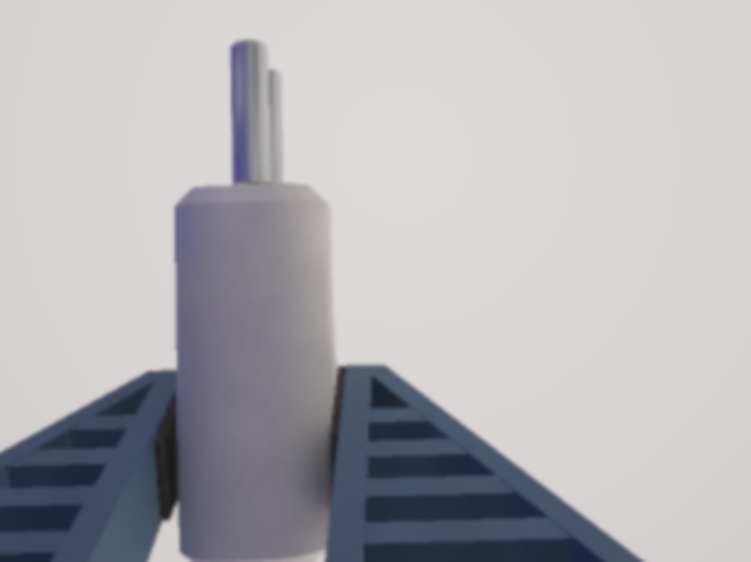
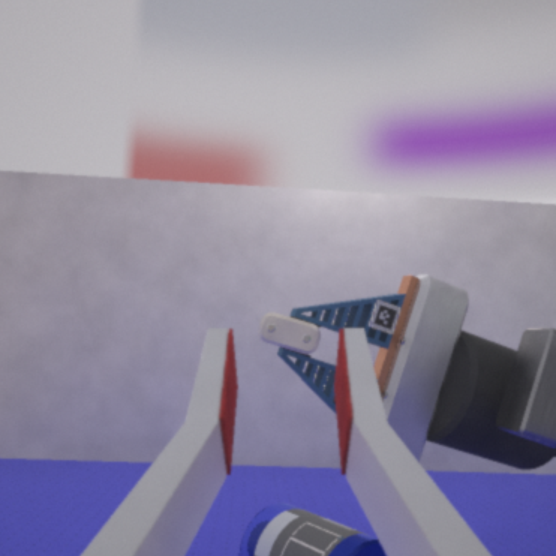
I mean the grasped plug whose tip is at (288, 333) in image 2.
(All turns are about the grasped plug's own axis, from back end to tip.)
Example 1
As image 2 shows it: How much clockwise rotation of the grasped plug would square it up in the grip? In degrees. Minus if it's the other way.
+1.9
